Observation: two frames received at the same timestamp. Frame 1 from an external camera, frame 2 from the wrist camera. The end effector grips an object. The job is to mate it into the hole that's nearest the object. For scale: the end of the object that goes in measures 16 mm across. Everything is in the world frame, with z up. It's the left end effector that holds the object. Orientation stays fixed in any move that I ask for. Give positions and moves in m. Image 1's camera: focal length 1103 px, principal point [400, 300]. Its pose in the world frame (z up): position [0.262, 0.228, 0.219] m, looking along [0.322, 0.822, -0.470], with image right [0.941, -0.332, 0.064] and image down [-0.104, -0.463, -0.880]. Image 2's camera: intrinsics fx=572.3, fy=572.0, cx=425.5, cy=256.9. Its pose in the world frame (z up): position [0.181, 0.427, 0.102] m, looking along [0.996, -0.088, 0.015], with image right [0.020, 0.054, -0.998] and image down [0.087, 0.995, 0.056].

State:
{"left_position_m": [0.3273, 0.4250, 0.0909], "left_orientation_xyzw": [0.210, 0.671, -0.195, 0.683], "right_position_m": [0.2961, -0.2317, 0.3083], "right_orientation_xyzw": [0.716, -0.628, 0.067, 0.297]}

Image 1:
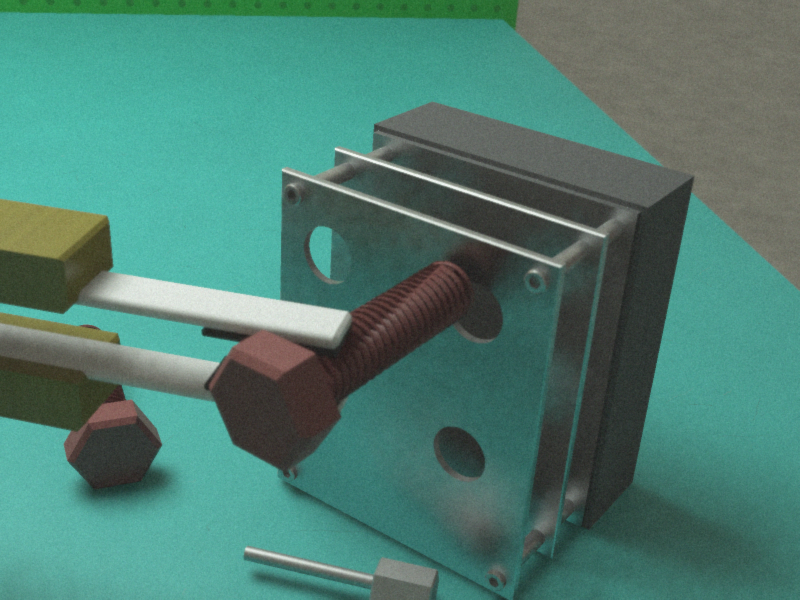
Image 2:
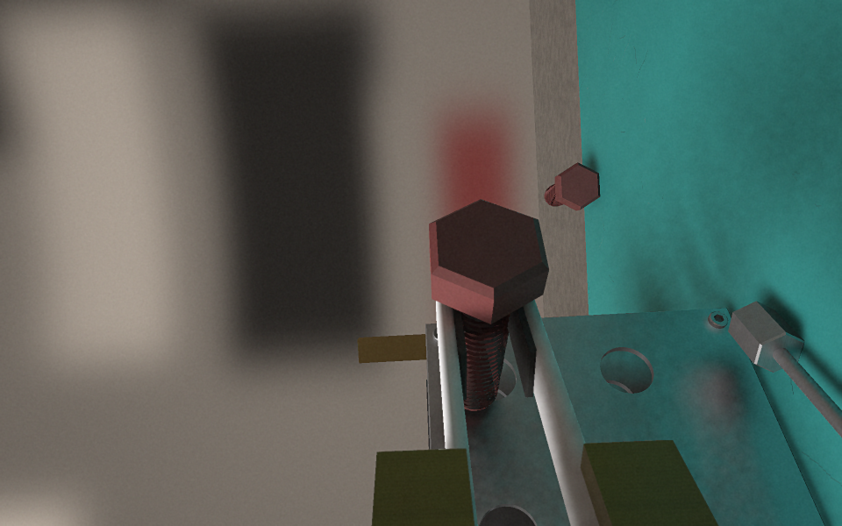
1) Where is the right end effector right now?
[0.2961, -0.2317, 0.3083]

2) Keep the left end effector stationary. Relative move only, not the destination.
[0.0000, 0.0000, 0.0000]
